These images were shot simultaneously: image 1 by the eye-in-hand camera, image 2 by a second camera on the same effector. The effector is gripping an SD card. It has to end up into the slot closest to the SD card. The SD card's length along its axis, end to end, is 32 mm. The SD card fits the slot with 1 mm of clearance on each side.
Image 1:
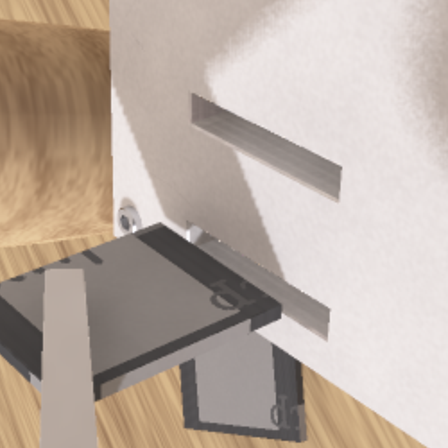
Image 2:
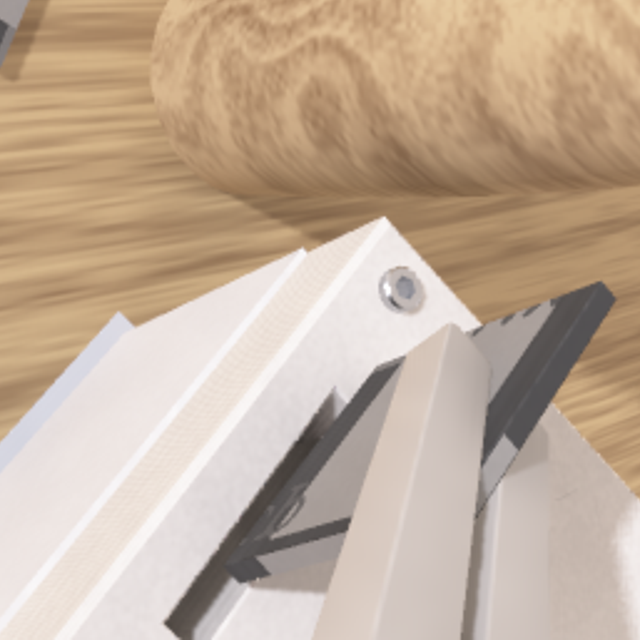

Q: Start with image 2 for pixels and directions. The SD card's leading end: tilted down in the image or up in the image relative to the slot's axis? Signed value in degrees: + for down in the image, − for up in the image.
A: 0
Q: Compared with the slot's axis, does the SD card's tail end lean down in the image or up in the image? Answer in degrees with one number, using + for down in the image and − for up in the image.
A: 0
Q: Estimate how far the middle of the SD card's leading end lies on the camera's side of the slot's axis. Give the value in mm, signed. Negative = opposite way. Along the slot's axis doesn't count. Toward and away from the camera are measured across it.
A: -4
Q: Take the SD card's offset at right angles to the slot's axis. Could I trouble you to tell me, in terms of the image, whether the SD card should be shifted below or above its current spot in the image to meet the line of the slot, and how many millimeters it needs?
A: Below, 3 mm
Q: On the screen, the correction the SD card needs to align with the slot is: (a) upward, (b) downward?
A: (b) downward
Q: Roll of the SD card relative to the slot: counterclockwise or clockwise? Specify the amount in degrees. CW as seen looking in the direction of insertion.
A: clockwise, 2 degrees
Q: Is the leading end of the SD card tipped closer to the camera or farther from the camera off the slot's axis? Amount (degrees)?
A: 0 degrees
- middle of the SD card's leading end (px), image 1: (218, 267)
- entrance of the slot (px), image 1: (253, 277)
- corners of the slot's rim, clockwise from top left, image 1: (187, 222), (328, 309), (325, 338), (187, 250)
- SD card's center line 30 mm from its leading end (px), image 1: (20, 348)
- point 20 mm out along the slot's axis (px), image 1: (124, 331)
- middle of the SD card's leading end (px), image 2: (310, 468)
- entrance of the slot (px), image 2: (272, 514)
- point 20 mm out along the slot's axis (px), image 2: (408, 473)
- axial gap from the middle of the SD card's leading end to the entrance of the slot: 2 mm
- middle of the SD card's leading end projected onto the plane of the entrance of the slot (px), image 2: (300, 472)
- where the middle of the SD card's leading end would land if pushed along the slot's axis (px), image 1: (228, 263)
